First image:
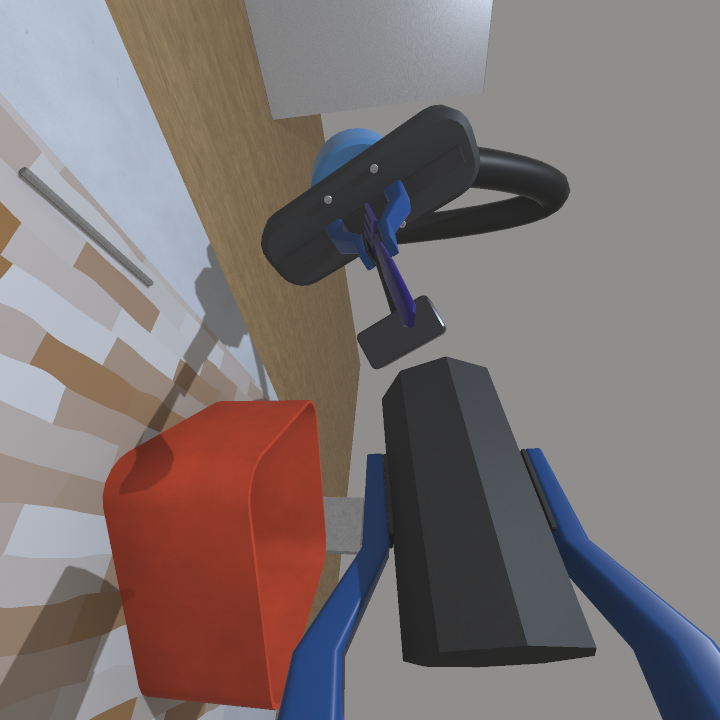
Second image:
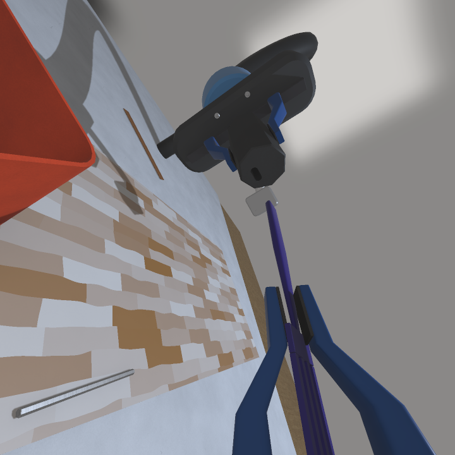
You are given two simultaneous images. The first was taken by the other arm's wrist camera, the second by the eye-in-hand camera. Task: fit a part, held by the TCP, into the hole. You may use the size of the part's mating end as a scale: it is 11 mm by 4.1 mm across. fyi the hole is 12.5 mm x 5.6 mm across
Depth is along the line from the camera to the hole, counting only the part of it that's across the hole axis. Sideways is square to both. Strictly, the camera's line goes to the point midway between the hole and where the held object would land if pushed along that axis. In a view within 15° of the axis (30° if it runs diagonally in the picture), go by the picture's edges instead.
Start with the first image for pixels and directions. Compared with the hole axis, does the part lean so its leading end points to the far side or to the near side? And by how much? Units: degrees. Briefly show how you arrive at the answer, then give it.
Leading end at (411, 320)
50 mm back along its center line: (386, 264)
If it were straight, that would be at (397, 253)
The difference has a component of 8.0 px to the far side
At about 1.94 px/mm, that's 8.0 / 1.94 = 4.1 mm
Its rear end leans asin(4.1 / 50) = 5° that way, so its leading end points to the near side
Answer: Near side, 5 degrees

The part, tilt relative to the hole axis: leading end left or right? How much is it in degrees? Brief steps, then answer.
Leading end at (411, 320)
50 mm back along its center line: (386, 264)
If it were straight, that would be at (397, 253)
The difference has a component of 13.3 px left
At about 2.17 px/mm, that's 13.3 / 2.17 = 6.1 mm
Its rear end leans asin(6.1 / 50) = 7° that way, so its leading end points right
Answer: Right, 7 degrees

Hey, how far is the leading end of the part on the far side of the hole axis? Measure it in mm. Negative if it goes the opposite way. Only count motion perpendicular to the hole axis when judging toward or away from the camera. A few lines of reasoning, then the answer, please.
The first image: leading end at (411, 320), hole at (419, 391)
The second image: leading end at (270, 203), hole at (256, 174)
Let g be the gap along the axis, d the offset away from the first image's camera, and s the offset to the right in the first image
s ≈ 1.9 mm
In the first image it looks 25.7 mm out along the axis: 0.77 g - 0.63 d + 0.01 s = 25.7
In the second image it looks 22.2 mm out along the axis: 0.56 g - 0.83 d + 0.08 s = 22.2
Solving: g = 25.9 mm, d = -9.1 mm
Answer: -9.1

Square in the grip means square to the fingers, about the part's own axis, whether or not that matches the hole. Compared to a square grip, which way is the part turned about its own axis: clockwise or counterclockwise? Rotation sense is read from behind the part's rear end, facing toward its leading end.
Counterclockwise
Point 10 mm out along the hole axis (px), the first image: (415, 369)
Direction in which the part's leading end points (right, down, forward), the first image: [0.12, 0.61, -0.78]
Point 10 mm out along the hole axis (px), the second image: (259, 181)
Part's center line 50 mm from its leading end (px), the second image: (281, 259)
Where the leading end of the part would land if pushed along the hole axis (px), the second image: (261, 183)
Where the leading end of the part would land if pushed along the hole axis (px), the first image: (421, 371)
